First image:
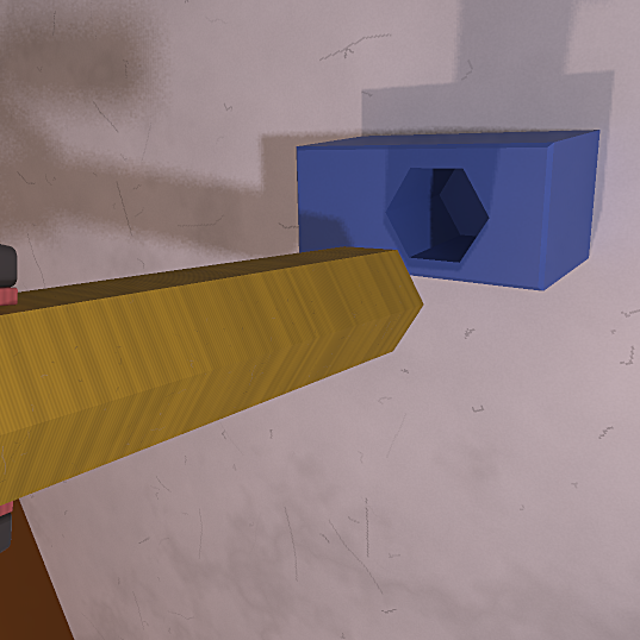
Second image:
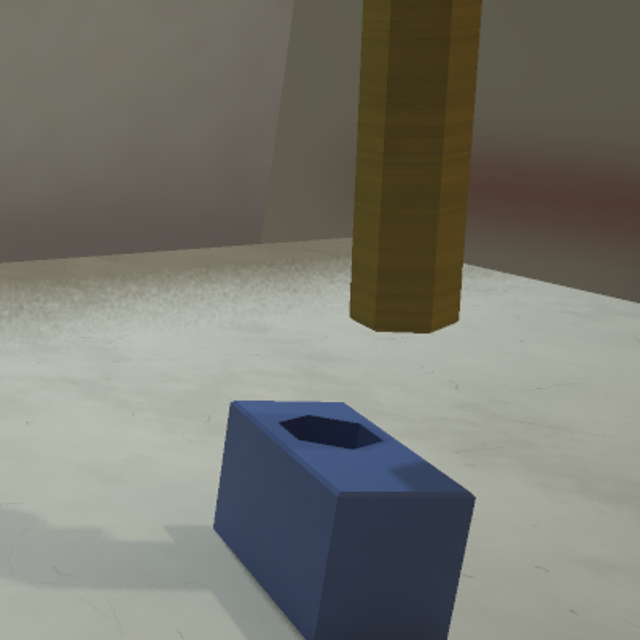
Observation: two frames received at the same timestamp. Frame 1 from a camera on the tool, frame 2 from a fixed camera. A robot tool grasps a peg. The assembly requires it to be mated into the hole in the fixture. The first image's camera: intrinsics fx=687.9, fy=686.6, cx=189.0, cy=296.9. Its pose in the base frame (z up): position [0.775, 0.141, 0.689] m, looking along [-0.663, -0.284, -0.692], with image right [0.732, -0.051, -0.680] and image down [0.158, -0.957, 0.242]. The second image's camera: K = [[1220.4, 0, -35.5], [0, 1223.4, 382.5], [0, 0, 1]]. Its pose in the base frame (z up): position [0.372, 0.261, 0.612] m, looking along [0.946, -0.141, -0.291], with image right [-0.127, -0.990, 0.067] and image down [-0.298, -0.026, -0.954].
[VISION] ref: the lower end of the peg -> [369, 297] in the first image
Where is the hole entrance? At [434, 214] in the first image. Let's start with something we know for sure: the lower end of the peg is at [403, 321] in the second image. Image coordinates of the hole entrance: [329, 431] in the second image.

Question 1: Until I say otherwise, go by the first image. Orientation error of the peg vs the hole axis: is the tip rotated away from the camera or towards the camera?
Away

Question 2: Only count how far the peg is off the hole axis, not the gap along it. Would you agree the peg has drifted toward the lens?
No

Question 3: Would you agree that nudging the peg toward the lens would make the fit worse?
No

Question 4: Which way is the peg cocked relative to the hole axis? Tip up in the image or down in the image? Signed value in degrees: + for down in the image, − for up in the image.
6

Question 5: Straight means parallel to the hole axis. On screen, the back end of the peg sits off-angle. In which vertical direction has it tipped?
Up

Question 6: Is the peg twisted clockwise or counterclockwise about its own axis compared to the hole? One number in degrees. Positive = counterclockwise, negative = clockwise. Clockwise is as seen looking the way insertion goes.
2

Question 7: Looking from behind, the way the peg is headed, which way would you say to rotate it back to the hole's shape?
Clockwise.

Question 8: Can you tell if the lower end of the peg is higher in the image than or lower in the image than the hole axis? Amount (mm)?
14 mm lower
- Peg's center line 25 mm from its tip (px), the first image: [316, 311]
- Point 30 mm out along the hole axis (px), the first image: [383, 233]
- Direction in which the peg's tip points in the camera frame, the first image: [0.68, -0.13, 0.72]
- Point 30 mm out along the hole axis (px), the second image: [346, 332]
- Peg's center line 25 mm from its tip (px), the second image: [408, 235]
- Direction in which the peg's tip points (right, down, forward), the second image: [0.05, 0.95, 0.30]
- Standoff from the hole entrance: 34 mm
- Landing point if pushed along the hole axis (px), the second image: [383, 434]
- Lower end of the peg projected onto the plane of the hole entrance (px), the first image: [428, 269]

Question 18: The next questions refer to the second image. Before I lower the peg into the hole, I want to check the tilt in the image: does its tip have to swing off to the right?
No

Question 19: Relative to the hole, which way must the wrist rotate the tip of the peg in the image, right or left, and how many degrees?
Left, 6 degrees
